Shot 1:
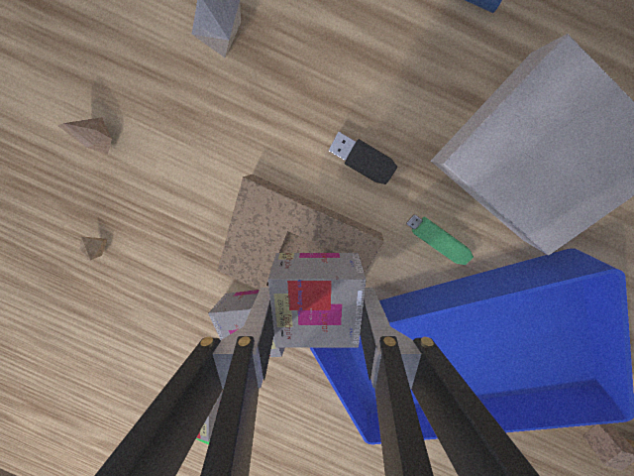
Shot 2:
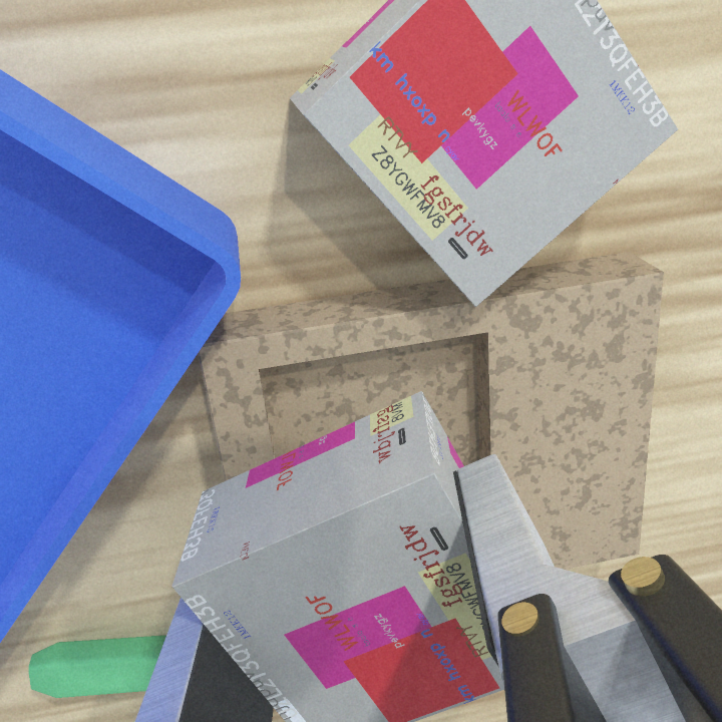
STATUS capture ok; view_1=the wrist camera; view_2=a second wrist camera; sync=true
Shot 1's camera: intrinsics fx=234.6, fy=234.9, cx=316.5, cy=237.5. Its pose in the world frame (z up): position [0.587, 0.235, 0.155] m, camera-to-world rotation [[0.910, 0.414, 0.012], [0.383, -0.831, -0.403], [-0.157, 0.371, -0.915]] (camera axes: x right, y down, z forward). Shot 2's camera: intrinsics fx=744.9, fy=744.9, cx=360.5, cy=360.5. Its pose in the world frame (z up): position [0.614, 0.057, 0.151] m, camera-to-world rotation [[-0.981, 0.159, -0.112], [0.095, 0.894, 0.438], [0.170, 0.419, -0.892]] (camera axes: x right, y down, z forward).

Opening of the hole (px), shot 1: (307, 273)
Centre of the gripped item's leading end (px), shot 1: (317, 285)
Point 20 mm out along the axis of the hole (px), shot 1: (301, 290)
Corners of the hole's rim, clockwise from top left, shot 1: (287, 230), (353, 260), (324, 311), (266, 285)
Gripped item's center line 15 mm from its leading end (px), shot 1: (317, 302)
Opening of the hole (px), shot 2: (384, 449)
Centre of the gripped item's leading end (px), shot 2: (367, 531)
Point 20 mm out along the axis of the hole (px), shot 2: (405, 503)
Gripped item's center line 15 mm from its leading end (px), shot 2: (367, 585)
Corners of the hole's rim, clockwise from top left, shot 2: (258, 369), (488, 332), (492, 517), (291, 555)
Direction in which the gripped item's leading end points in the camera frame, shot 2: [0.00, -0.44, 0.90]
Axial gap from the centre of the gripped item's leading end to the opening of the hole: 18.0 mm
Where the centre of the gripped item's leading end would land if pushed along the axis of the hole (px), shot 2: (352, 480)
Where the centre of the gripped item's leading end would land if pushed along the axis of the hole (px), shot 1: (321, 271)
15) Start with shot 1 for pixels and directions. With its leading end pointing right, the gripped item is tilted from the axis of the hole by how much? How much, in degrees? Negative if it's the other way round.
-10
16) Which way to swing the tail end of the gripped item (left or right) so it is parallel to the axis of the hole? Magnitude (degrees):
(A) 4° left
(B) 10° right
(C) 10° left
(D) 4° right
C
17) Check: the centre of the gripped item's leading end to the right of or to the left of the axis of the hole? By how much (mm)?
Right, 8.5 mm
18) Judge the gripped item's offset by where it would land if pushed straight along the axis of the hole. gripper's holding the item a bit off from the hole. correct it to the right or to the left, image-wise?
to the left
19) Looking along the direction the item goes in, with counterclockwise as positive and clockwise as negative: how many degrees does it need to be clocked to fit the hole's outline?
-23°
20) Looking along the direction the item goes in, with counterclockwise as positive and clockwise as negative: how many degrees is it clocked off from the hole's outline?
23°
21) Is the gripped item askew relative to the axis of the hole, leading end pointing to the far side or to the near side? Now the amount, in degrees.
Near side, 1°
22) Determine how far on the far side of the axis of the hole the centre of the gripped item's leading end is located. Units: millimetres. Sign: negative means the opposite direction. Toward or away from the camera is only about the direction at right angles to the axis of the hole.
-5.6
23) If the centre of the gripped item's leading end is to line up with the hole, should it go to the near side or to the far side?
Far side
